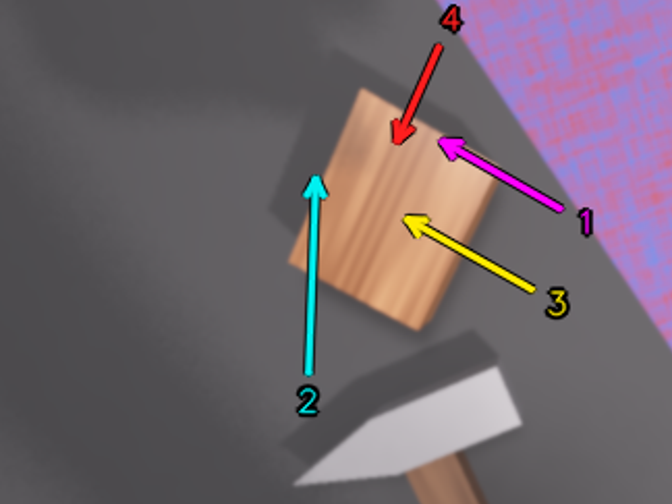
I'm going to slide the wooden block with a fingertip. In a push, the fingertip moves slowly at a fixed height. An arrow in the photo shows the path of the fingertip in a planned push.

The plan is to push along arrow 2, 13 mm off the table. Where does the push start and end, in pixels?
From [308, 373] to [315, 178]

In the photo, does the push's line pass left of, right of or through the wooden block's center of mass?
Left of it

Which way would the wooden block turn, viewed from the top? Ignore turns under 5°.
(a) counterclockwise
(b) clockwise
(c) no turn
b
